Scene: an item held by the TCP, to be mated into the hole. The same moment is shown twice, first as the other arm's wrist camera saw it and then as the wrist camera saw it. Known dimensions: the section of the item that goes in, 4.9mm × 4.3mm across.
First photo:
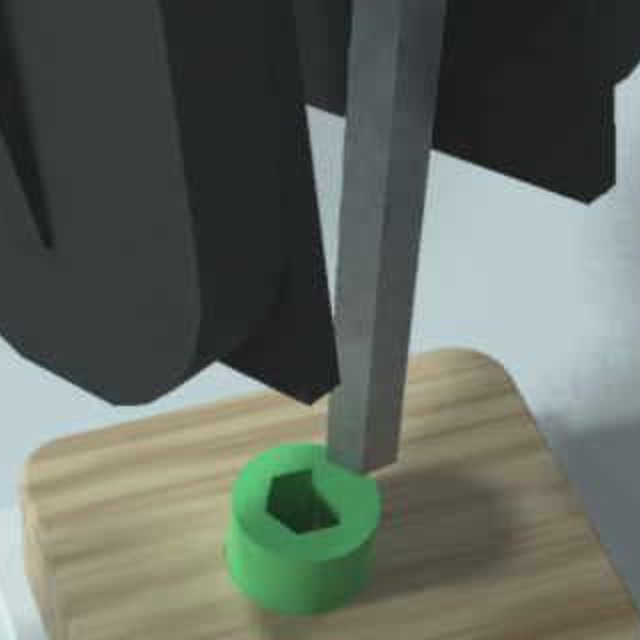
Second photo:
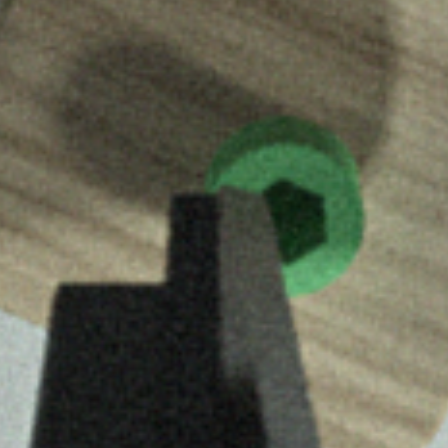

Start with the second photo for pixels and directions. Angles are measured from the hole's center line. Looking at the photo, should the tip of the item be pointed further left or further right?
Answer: It should be pointed further right.

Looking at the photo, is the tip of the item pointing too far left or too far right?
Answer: It's pointing too far left.

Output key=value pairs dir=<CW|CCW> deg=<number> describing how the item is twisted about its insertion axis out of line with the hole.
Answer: dir=CCW deg=8

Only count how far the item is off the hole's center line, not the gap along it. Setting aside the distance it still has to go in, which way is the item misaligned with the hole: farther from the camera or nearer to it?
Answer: Nearer

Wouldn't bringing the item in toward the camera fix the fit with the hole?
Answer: No

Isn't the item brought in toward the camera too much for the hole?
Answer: Yes

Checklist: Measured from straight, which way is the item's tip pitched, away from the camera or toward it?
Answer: The tip is pitched 2° toward the camera.

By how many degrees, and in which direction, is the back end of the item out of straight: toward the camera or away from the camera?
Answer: 2°, away from the camera

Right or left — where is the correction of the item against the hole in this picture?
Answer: Right

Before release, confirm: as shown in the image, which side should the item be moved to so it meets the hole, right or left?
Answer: Right
